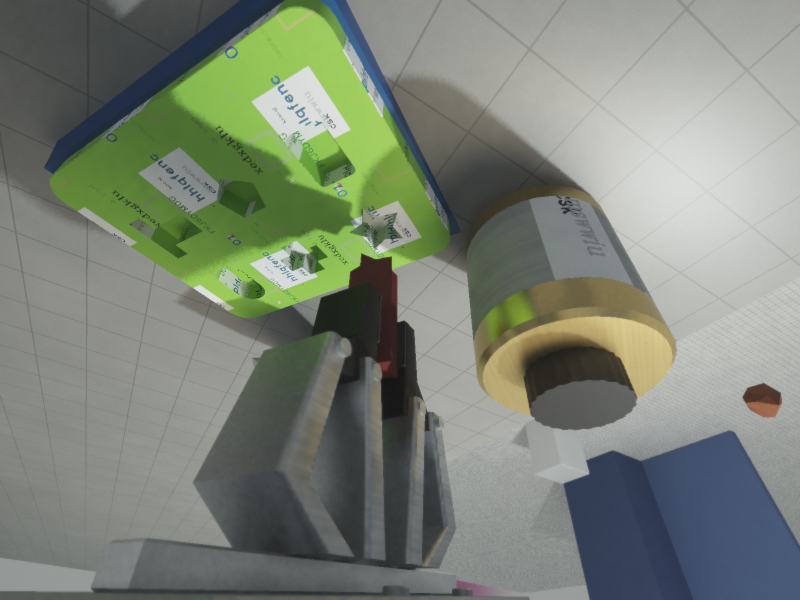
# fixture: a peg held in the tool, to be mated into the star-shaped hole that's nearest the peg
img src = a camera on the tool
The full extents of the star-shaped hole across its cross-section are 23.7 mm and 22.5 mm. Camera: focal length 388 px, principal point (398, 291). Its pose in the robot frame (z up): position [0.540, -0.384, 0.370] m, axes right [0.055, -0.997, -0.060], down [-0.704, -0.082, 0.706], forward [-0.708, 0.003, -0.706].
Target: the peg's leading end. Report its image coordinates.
(374, 268)
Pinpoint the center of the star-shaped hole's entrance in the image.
(377, 228)
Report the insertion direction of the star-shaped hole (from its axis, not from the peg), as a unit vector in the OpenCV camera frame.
[0.00, -0.79, 0.62]
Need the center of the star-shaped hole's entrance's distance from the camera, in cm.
16.7 cm
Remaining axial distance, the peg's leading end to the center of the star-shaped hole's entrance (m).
0.0217 m
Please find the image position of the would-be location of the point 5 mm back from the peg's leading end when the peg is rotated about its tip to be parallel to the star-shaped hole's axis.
(374, 278)
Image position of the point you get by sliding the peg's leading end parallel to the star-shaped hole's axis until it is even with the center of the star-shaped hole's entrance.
(376, 230)
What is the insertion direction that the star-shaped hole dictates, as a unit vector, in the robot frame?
[0.11, 0.07, -0.99]
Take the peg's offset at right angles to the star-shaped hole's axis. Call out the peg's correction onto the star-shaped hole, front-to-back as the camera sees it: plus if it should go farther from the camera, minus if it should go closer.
-1.0 mm
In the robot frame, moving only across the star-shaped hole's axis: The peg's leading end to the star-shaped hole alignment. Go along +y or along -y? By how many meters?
0.0003 m -y
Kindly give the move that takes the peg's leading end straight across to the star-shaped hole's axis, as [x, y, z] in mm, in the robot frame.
[1.0, -0.3, 0.1]
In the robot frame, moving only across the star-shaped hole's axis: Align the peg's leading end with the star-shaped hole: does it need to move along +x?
yes
